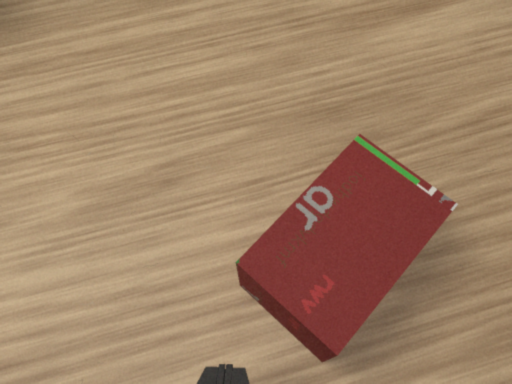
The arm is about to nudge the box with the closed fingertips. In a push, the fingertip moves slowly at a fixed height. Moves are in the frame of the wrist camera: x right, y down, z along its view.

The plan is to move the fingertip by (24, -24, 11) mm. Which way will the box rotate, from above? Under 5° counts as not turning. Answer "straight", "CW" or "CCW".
straight

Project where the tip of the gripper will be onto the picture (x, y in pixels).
(300, 296)
